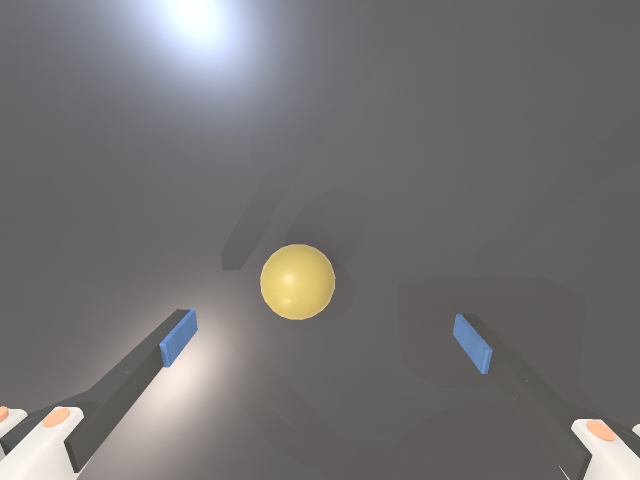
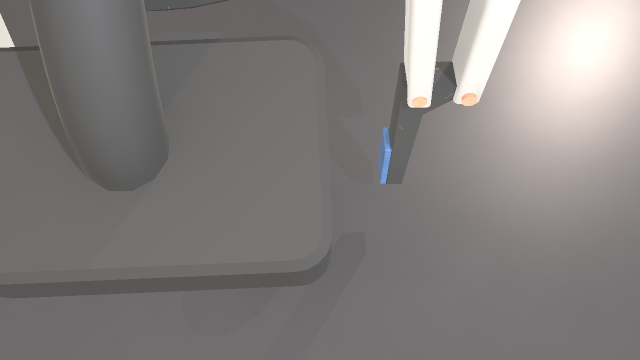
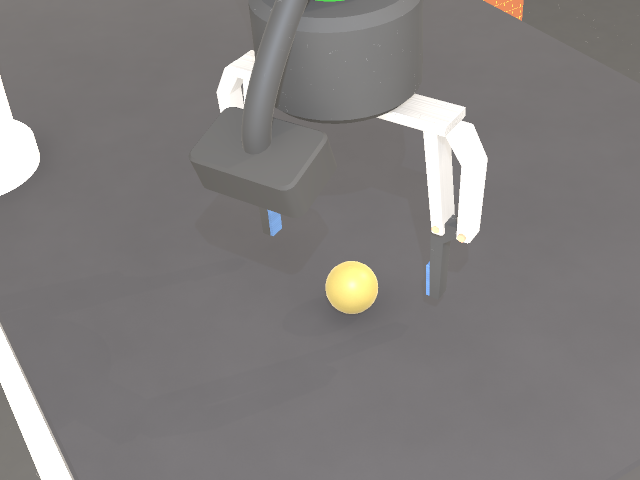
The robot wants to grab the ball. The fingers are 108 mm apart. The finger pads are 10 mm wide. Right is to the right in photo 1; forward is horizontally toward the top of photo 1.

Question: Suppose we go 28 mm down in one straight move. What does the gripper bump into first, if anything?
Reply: The table
